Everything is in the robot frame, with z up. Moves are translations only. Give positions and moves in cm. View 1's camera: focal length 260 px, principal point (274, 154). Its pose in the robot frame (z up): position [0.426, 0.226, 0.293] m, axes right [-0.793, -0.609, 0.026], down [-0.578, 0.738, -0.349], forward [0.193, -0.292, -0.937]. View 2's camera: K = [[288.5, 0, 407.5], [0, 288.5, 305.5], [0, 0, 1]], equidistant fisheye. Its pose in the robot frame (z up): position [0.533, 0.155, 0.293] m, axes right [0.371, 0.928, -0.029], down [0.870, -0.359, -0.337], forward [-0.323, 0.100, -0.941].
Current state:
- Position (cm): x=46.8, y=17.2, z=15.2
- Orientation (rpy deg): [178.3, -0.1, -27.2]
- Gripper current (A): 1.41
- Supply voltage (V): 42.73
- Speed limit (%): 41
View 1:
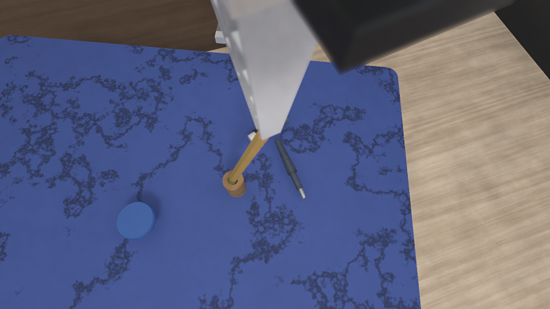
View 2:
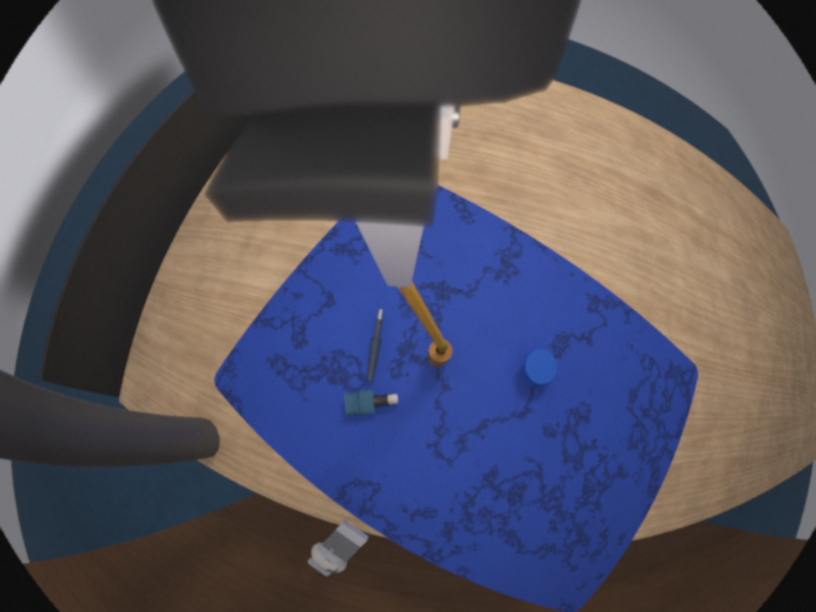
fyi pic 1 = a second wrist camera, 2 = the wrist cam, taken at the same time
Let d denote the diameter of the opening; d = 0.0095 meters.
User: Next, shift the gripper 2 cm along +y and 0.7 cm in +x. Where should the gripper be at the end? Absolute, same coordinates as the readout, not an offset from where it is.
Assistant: x=47.5, y=19.2, z=15.2
